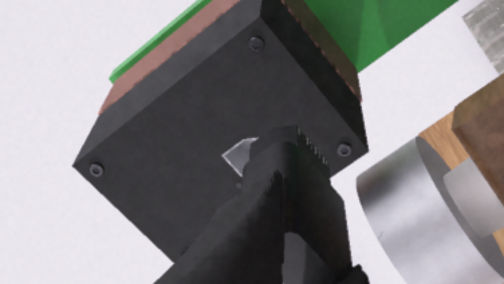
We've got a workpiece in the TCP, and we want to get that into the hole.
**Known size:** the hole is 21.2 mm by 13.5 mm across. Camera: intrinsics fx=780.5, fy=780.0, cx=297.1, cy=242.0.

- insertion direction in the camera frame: [0.00, -0.54, 0.84]
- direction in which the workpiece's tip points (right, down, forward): [-0.02, -0.59, 0.81]
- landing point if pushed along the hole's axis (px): (293, 119)
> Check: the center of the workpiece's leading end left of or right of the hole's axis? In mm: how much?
right, 8 mm
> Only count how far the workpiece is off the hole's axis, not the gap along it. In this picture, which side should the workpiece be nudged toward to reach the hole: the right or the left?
It should be nudged toward the left.
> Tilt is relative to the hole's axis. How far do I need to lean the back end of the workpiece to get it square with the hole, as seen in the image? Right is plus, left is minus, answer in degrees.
-1.5°
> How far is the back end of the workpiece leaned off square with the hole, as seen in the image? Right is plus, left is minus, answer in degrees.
1.5°
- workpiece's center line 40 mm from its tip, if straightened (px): (292, 236)
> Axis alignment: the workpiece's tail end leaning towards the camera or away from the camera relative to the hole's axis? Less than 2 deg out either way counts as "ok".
away
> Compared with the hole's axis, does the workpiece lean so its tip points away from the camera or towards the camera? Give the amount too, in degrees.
towards, 3.0 deg
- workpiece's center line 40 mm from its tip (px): (296, 244)
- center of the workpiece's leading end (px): (293, 157)
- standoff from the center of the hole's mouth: 25 mm
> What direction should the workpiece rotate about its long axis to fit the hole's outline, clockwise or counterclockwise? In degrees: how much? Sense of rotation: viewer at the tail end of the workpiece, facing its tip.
counterclockwise, 1.0 deg
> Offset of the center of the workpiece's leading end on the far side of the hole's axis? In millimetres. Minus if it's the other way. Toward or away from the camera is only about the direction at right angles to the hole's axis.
-17
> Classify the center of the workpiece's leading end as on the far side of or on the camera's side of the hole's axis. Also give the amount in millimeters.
camera's side, 17 mm
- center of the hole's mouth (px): (263, 168)
